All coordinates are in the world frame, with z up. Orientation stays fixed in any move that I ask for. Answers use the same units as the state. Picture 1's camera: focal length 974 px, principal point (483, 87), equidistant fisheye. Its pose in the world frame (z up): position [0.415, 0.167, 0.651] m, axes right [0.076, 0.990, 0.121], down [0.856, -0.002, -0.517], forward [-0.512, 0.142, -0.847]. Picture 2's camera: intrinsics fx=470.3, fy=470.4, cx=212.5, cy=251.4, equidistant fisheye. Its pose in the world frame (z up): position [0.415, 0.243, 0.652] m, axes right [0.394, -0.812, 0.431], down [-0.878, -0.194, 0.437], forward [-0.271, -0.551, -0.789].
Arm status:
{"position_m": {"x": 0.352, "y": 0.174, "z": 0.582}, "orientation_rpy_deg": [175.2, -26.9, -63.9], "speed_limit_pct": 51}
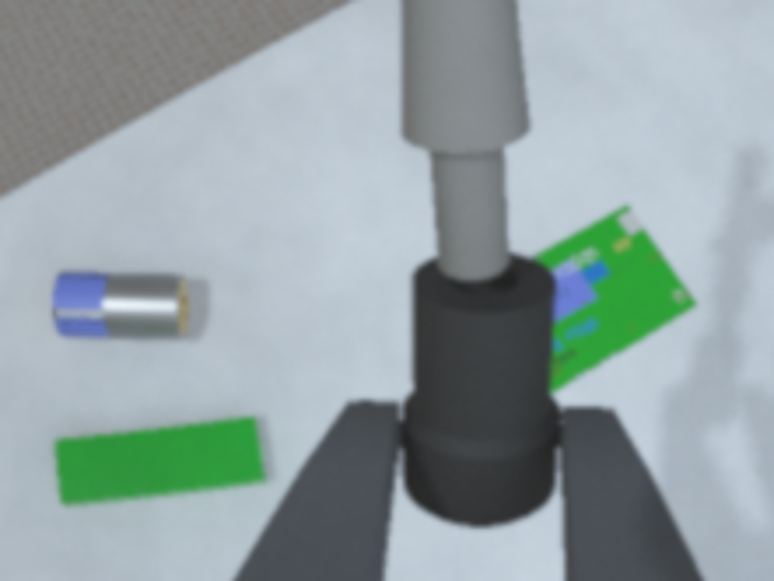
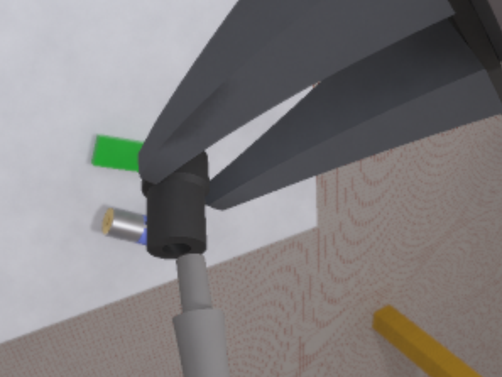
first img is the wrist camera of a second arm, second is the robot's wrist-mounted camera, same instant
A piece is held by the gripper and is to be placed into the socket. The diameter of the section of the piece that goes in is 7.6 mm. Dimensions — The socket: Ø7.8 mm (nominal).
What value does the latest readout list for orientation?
[175.2, -26.9, -63.9]

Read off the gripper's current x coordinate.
0.352
